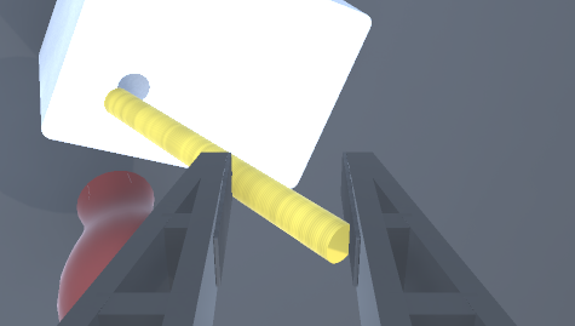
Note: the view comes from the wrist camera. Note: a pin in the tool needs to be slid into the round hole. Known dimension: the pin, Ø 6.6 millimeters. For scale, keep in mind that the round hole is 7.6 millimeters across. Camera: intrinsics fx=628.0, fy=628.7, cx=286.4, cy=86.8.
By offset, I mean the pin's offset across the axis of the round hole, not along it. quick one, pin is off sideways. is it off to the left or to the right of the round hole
to the left
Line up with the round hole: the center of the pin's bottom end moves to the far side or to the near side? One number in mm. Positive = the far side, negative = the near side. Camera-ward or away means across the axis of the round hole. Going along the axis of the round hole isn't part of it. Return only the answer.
-1.1
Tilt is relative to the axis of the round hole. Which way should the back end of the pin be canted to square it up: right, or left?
It should be canted left.
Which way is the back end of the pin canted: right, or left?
It's canted right.
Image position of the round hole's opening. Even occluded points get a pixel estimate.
(133, 88)
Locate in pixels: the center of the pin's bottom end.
(117, 101)
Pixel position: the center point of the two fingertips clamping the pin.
(286, 173)
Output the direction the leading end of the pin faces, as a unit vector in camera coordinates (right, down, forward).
[-0.67, -0.29, 0.68]
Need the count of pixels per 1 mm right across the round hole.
4.3
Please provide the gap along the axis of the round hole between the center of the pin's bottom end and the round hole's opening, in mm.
1.9 mm
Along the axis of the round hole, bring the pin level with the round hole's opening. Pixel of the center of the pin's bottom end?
(116, 98)
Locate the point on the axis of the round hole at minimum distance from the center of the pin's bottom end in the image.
(134, 91)
